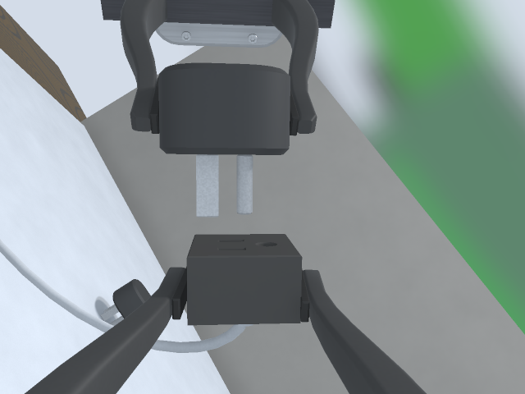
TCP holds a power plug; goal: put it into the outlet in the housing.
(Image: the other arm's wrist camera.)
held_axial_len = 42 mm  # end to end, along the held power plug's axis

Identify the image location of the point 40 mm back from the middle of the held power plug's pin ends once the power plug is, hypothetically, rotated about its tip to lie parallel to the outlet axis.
[225, 77]
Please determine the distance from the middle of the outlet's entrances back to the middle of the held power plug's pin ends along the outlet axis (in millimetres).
10.2 mm
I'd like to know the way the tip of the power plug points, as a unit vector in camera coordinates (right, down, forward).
[-0.01, 0.99, 0.11]
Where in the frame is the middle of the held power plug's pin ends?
[225, 213]
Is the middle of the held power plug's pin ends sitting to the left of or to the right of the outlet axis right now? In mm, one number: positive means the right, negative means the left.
-7.0
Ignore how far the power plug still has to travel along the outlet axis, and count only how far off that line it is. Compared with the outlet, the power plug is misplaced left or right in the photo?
Left
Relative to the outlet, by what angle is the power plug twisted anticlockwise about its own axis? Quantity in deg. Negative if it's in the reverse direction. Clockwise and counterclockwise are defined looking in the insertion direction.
1
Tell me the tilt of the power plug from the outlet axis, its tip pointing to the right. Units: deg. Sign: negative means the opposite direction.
0
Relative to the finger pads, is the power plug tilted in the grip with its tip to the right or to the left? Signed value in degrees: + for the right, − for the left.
0
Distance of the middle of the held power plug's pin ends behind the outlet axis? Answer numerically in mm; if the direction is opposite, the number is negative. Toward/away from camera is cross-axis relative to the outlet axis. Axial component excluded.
-4.6
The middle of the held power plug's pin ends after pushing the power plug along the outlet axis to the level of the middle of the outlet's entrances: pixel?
[225, 247]
